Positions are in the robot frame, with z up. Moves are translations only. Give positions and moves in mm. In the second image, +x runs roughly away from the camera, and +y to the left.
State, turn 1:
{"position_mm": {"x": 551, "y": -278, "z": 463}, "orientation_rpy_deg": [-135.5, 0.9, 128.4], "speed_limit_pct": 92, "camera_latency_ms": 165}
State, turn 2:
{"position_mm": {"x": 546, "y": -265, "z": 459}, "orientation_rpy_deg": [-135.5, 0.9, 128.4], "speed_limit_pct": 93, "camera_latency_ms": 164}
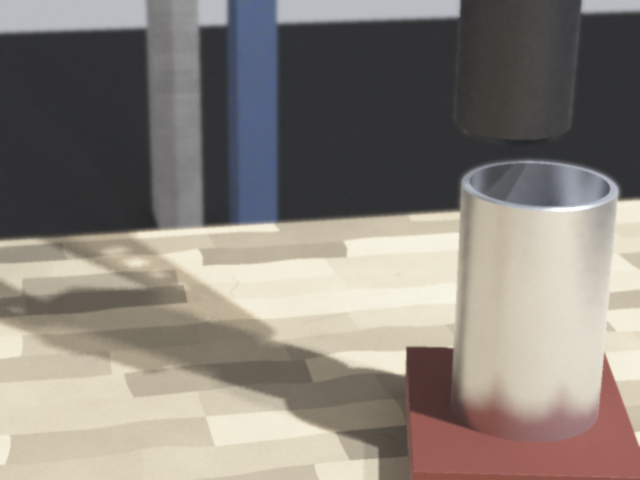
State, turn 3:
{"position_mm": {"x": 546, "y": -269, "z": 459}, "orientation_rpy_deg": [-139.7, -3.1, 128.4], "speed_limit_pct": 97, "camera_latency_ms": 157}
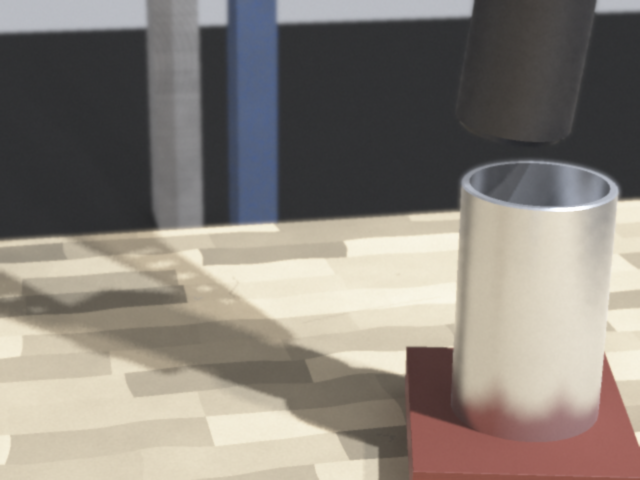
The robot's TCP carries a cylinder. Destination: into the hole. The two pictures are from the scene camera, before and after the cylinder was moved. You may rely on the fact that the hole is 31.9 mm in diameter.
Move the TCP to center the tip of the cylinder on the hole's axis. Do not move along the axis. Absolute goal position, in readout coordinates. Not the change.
{"x": 539, "y": -275, "z": 459}
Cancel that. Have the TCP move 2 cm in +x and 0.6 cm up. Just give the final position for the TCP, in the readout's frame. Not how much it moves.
{"x": 566, "y": -269, "z": 465}
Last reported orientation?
[-139.7, -3.1, 128.4]
